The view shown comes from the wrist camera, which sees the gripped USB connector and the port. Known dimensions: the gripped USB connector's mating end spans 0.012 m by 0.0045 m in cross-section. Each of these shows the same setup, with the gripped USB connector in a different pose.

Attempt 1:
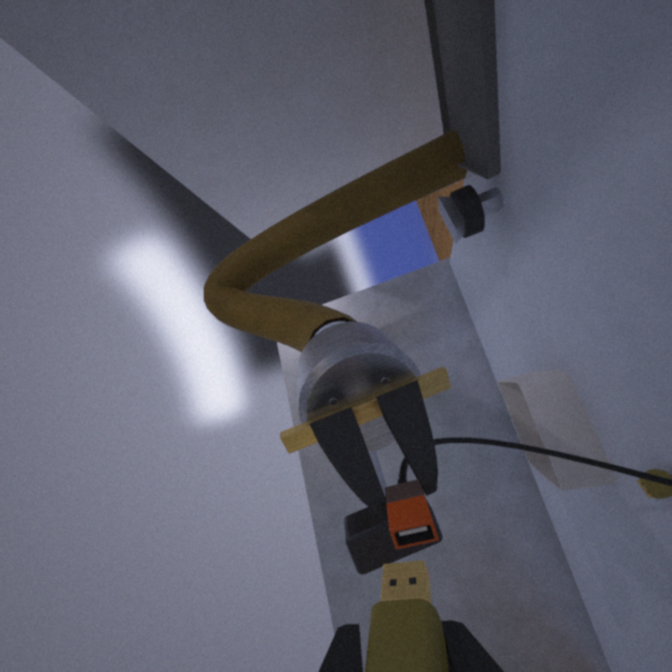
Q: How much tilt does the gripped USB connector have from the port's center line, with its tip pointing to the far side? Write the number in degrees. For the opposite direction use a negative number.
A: -3
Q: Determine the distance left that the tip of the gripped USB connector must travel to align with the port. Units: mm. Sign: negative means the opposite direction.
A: -4
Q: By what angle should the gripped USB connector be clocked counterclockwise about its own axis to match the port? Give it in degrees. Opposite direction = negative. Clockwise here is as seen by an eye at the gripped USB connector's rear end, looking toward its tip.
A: -3
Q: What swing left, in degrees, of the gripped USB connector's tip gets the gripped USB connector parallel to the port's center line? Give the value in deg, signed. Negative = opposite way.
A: 8
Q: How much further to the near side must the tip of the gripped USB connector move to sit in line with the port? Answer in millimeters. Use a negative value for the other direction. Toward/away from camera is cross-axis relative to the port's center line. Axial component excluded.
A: -3
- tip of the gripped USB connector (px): (405, 568)
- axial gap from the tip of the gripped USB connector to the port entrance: 15 mm

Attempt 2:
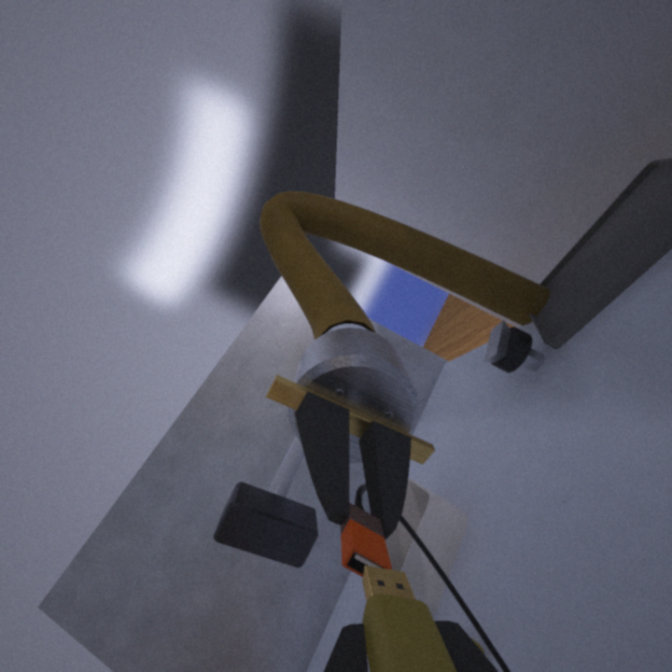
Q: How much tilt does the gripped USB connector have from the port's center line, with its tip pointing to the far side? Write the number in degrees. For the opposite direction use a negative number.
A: 4
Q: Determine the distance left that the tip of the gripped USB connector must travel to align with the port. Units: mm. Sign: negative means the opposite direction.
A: 4
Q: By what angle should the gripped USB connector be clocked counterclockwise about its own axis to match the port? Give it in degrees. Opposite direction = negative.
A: -17
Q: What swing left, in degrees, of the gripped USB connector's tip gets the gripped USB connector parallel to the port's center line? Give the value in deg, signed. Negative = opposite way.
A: -4
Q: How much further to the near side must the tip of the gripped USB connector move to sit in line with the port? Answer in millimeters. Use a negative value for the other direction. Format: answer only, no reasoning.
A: -5
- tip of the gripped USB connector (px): (383, 576)
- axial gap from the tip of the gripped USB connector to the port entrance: 10 mm

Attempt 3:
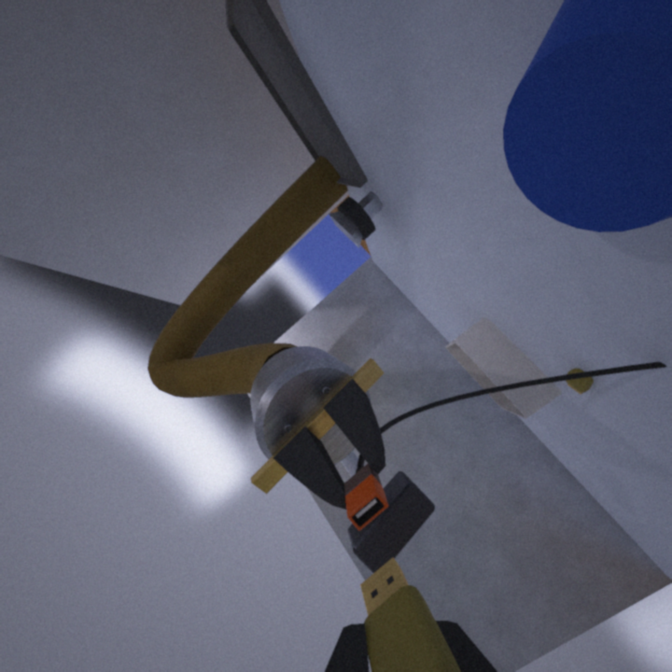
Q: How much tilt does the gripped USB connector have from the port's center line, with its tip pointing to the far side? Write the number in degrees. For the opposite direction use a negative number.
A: 4
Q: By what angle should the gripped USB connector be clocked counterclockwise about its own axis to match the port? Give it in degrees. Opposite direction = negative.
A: 7
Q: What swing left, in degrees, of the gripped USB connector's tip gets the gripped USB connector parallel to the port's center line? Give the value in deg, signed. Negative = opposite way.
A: -7
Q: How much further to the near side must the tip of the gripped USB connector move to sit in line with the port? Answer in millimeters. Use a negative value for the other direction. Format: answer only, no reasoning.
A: 2
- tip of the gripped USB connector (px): (380, 576)
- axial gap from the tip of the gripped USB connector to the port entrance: 26 mm

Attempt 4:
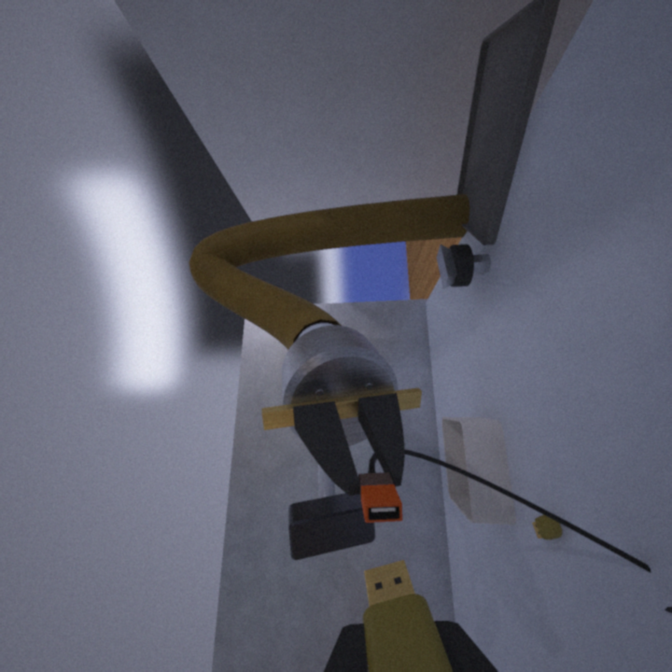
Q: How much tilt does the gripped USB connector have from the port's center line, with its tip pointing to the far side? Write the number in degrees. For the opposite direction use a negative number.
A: 0
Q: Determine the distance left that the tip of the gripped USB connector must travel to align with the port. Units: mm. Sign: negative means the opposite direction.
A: -5
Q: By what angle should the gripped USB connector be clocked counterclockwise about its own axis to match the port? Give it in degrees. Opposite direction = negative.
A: -13
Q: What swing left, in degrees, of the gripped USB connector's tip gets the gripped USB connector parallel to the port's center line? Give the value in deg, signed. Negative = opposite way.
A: 0
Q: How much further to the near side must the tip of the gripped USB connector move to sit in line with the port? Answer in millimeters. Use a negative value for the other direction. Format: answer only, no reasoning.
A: -5
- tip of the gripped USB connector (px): (385, 571)
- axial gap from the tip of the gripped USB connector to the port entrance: 29 mm

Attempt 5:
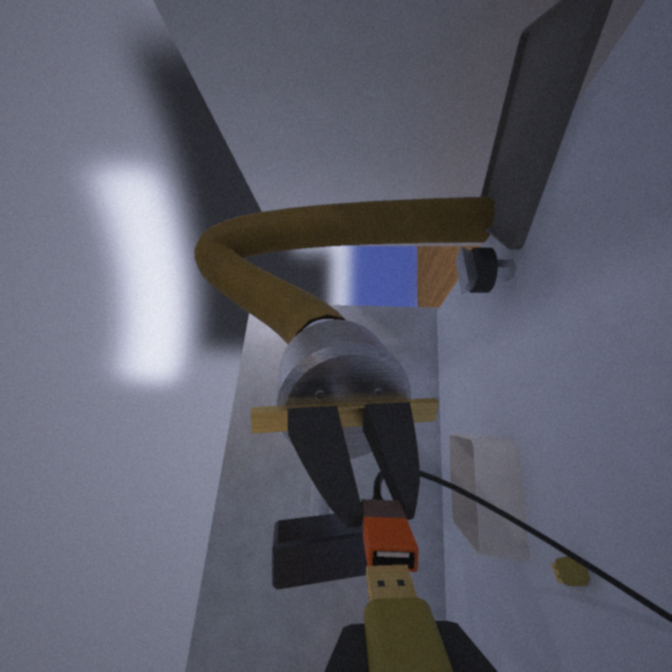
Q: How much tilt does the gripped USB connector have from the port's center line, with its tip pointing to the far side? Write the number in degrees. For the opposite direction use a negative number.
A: 0
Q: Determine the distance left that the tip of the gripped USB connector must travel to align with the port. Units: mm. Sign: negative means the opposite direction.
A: -3
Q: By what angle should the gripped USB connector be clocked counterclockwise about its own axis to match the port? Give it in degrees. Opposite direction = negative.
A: -4
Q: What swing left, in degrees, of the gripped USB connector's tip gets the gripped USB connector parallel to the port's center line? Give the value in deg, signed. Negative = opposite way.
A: 0
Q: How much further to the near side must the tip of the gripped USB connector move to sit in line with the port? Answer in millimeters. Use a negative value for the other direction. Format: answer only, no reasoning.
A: 0
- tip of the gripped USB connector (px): (386, 572)
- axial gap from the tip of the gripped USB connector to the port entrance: 3 mm

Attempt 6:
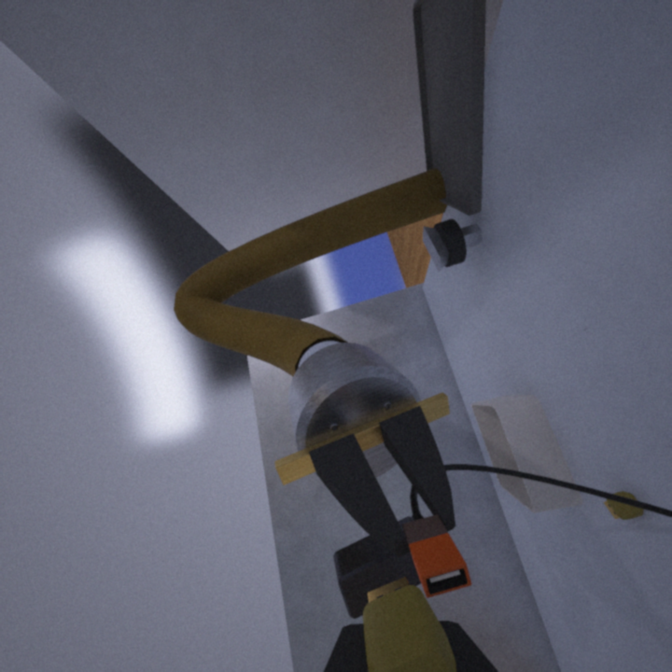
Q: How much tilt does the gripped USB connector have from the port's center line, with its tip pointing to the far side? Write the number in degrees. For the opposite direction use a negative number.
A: 24
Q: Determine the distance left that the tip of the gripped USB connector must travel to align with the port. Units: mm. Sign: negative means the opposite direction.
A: -17
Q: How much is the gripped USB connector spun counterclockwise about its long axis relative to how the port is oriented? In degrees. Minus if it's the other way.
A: 3
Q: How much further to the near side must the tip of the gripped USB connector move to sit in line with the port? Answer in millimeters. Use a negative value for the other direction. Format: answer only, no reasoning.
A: -10
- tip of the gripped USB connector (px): (389, 593)
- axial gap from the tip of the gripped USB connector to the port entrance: 7 mm

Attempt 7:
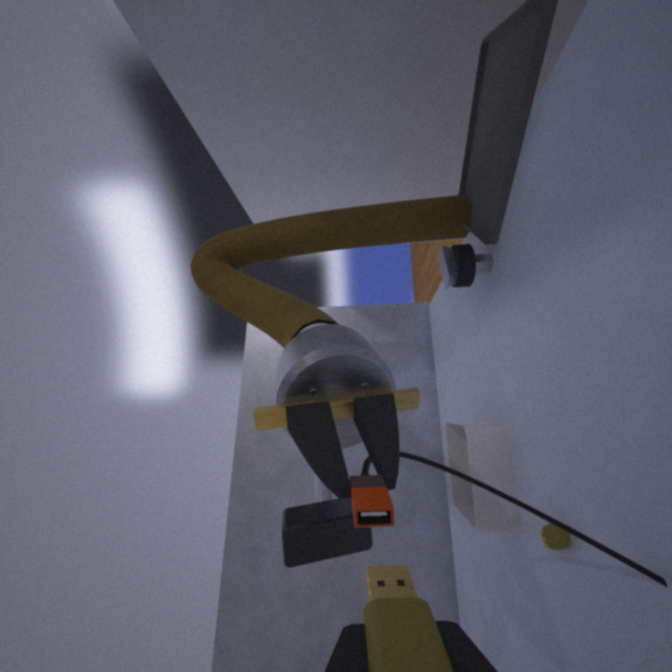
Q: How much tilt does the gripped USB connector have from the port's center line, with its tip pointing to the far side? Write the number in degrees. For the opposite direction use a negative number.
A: 0
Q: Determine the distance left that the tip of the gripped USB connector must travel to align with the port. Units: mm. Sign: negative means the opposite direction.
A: 0
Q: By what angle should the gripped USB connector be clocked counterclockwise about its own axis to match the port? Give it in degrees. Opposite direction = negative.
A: 0
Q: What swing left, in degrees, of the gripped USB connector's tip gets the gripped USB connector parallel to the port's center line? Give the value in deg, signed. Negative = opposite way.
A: 0
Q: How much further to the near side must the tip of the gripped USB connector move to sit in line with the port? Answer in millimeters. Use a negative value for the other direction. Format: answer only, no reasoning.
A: 0
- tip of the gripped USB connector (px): (386, 572)
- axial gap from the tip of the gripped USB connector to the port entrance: 23 mm

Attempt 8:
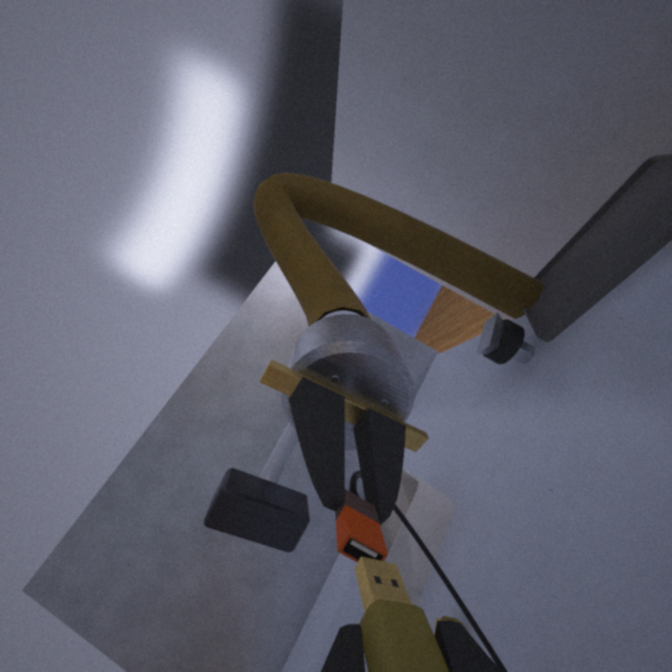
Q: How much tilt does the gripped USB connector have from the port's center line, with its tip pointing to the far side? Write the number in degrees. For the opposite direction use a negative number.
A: -11
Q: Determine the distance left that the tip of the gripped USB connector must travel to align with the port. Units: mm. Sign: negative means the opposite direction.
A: 3
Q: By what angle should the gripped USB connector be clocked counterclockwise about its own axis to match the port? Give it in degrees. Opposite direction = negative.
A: -7
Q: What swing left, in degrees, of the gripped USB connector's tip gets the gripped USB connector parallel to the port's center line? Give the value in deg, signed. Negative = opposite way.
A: -6
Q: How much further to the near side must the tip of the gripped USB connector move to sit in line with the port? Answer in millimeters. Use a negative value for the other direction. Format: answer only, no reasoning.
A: -4
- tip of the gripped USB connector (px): (375, 566)
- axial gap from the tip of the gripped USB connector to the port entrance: 9 mm
